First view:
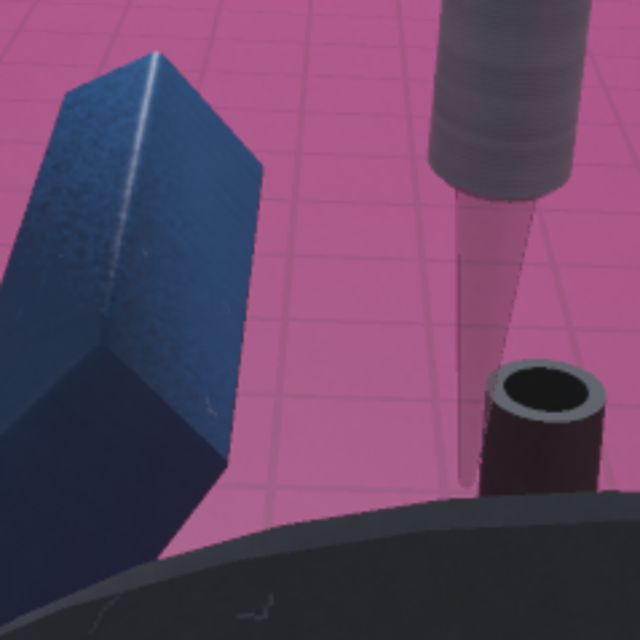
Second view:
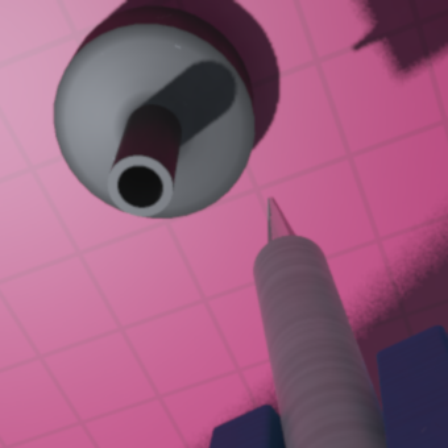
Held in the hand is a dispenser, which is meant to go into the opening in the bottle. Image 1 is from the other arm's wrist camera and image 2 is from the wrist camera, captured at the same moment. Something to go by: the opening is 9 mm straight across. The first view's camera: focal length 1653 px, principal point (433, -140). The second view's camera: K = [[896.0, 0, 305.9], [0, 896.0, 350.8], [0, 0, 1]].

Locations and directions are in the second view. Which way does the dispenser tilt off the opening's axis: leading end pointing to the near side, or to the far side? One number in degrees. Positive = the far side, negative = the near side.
3
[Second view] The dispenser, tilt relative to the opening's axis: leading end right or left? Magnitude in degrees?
Left, 4°
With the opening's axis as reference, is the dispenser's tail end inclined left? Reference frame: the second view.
No
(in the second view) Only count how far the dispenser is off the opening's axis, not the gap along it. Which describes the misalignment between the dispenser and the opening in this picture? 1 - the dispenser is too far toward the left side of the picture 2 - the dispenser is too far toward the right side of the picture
2
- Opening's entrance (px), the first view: (546, 389)
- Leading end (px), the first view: (466, 483)
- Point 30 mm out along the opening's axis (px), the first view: (568, 117)
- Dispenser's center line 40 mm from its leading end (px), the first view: (508, 74)
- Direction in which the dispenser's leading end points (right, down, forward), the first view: [-0.08, 0.95, 0.29]
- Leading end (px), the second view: (271, 200)
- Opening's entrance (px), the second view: (140, 186)
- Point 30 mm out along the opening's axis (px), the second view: (123, 256)
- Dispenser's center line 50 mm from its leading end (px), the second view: (304, 321)
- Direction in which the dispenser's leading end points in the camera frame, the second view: [-0.13, -0.50, 0.86]
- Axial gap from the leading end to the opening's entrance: 3.8 mm
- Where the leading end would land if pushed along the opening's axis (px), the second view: (270, 192)
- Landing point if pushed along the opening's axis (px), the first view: (463, 520)
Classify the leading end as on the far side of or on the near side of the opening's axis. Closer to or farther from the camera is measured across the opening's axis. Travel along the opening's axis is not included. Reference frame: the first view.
Near side
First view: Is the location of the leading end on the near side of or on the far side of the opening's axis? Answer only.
Near side
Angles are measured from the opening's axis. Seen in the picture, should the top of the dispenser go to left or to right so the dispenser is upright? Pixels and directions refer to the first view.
left
